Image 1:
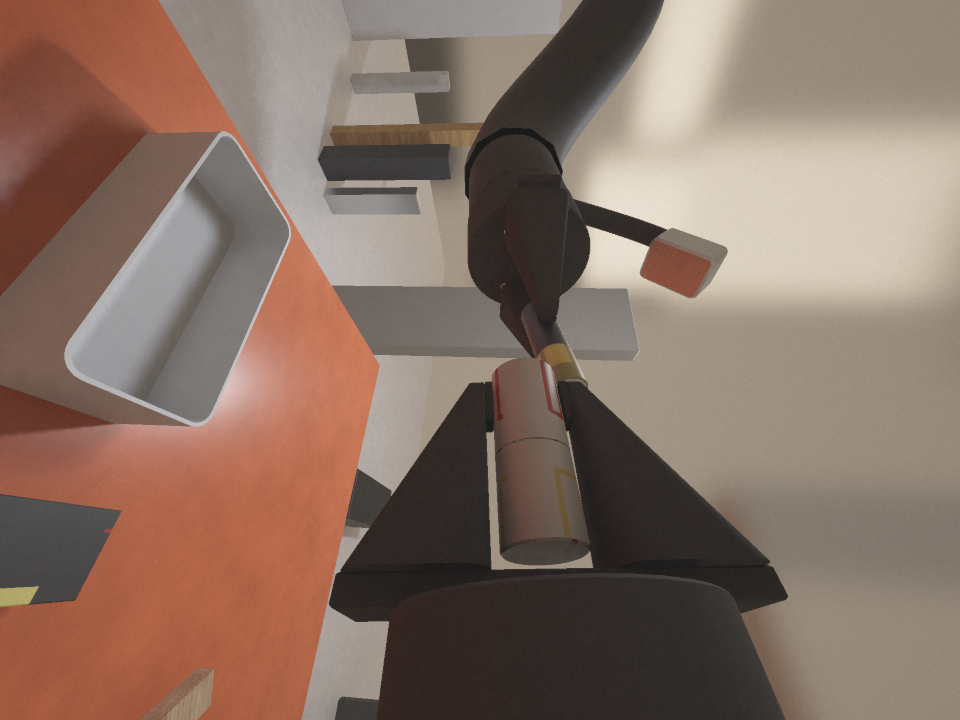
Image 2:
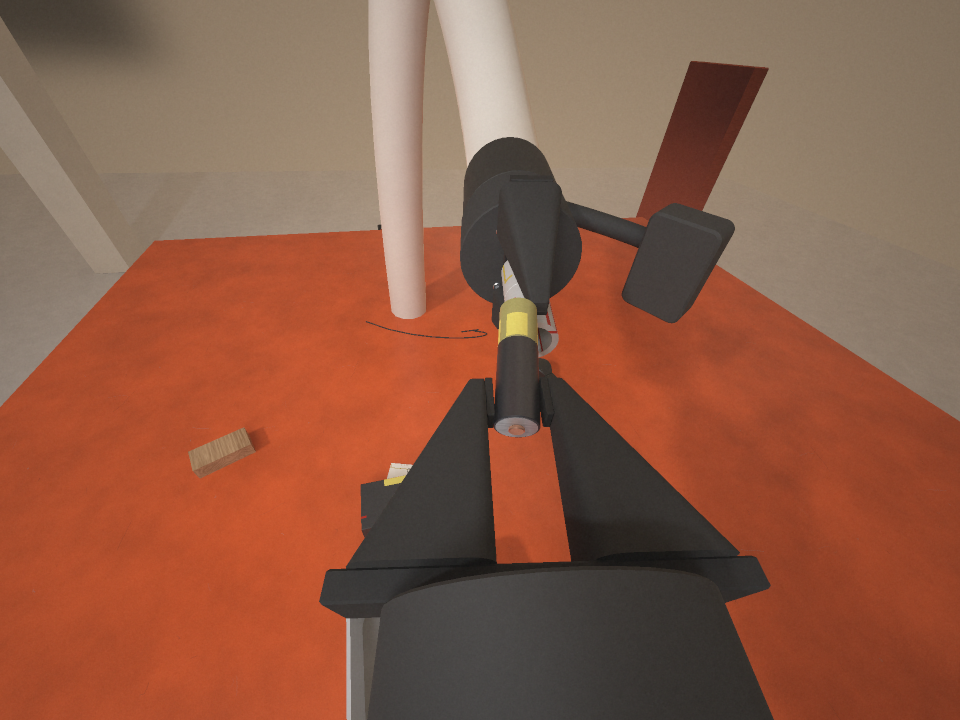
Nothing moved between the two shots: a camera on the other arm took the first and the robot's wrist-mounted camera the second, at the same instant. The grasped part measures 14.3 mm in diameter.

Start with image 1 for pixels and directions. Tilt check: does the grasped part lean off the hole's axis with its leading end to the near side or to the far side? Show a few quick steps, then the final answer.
Leading end at (569, 391)
50 mm back along its center line: (536, 313)
If it were straight, that would be at (548, 305)
The difference has a component of 5.3 px to the far side
At about 1.68 px/mm, that's 5.3 / 1.68 = 3.2 mm
Its rear end leans asin(3.2 / 50) = 4° that way, so its leading end points to the near side
Answer: Near side
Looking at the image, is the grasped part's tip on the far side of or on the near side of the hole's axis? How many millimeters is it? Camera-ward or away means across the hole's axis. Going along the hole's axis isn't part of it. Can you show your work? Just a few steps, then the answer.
Image 1: leading end at (569, 391), hole at (522, 379)
Image 2: leading end at (518, 310), hole at (533, 341)
Let g be the gap along the axis, d the offset away from image 1's camera, and s the offset to the right in image 1
s ≈ 14.9 mm
In image 1 it looks -6.3 mm out along the axis: 0.77 g - 0.64 d + 0.05 s = -6.3
In image 2 it looks -3.8 mm across the axis (right is positive): -0.87 d + 0.49 s = -3.8
Solving: g = 1.5 mm, d = 12.8 mm
Answer: Far side, 12.8 mm
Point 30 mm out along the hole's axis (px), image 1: (515, 321)
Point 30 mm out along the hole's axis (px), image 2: (543, 397)
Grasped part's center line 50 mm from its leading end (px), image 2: (516, 427)
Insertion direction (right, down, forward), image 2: [-0.02, -0.73, 0.68]
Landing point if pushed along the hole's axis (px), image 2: (518, 308)
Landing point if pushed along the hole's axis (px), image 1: (569, 394)
